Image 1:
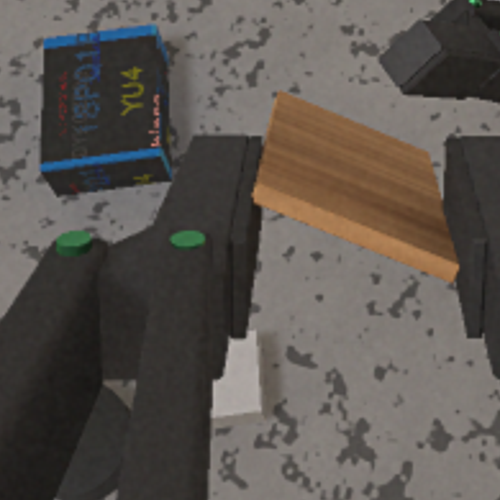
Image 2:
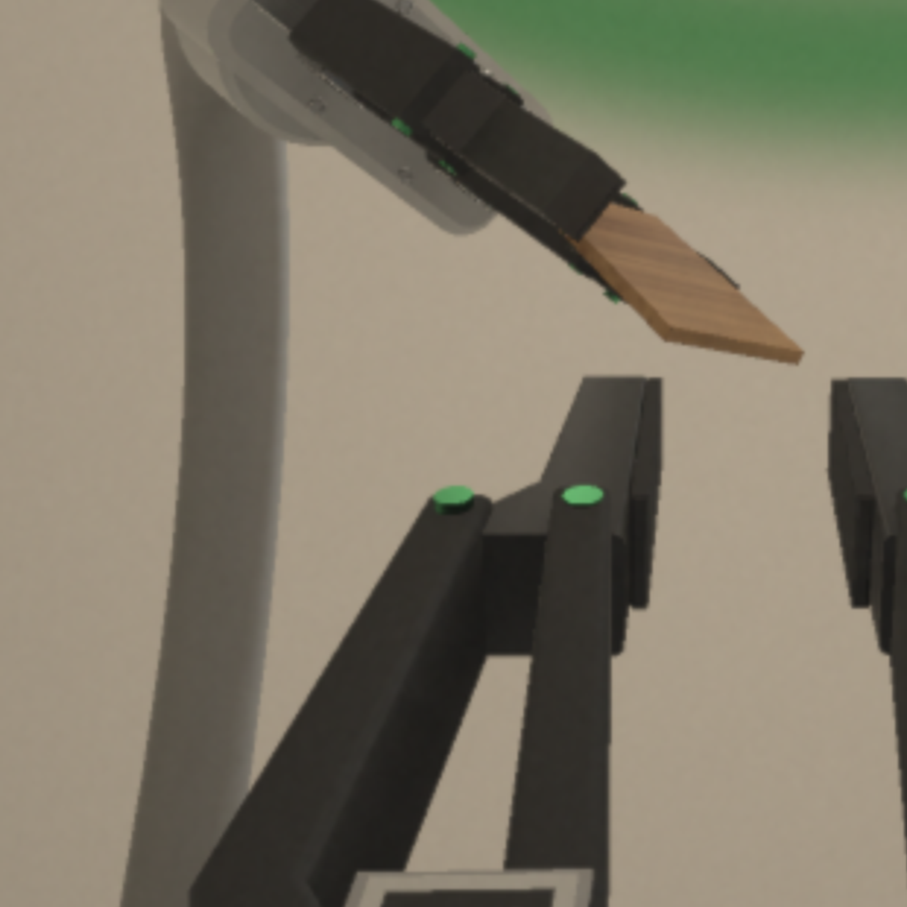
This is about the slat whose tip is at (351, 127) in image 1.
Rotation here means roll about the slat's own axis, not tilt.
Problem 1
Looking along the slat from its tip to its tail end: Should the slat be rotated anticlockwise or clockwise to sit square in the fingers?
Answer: clockwise
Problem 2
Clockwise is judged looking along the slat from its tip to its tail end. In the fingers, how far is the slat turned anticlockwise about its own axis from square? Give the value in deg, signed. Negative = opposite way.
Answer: 22
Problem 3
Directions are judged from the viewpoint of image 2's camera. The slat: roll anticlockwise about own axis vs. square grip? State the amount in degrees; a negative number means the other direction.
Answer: 22
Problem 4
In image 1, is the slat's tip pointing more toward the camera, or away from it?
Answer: away
